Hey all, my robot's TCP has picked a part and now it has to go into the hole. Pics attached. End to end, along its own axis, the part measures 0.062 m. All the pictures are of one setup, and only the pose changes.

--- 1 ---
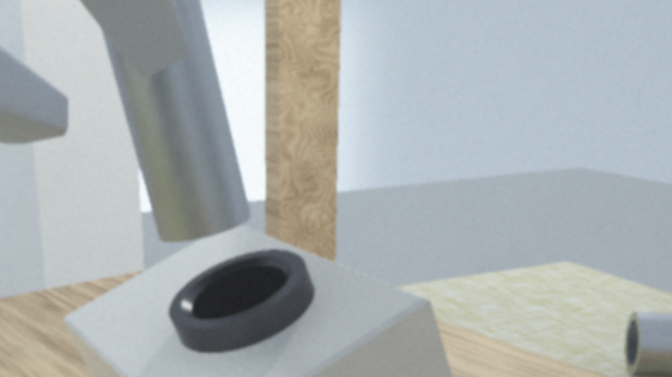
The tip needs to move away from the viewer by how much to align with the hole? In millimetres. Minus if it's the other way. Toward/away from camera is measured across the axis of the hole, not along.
-4
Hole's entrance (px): [235, 286]

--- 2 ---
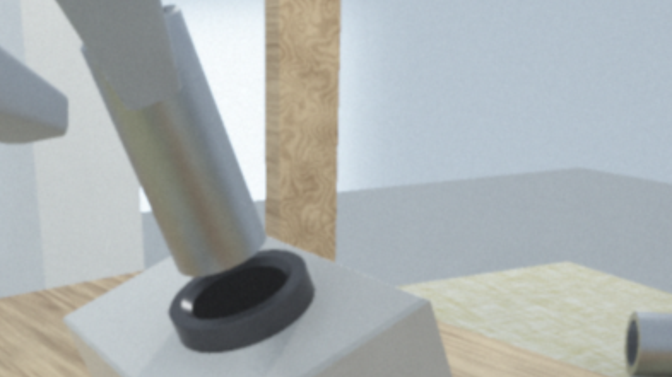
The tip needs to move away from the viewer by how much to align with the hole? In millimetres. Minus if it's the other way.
0
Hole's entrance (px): [235, 286]

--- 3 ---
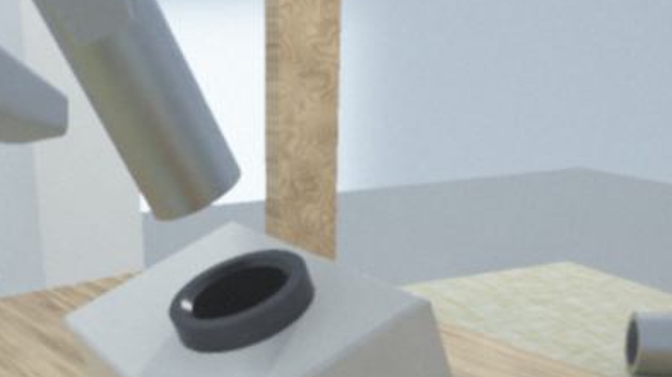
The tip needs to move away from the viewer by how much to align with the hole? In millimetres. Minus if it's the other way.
0
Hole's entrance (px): [235, 286]

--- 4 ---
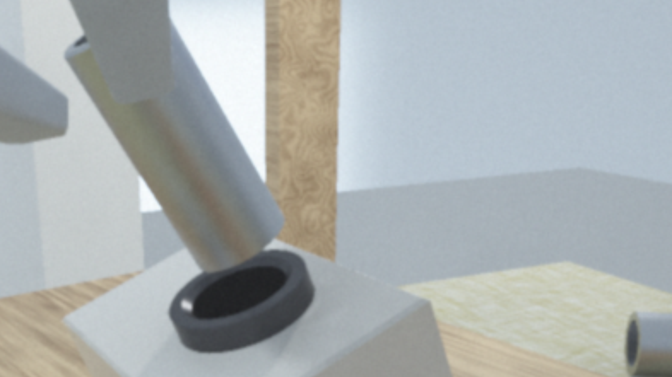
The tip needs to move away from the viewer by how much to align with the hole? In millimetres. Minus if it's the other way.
7
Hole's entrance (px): [235, 286]

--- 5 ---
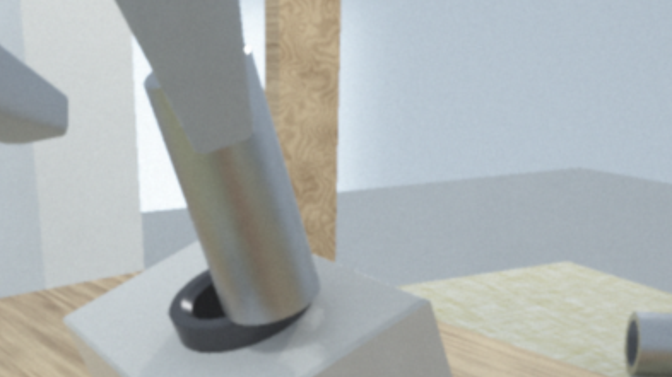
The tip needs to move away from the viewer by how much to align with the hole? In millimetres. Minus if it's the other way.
16
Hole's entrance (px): [235, 286]
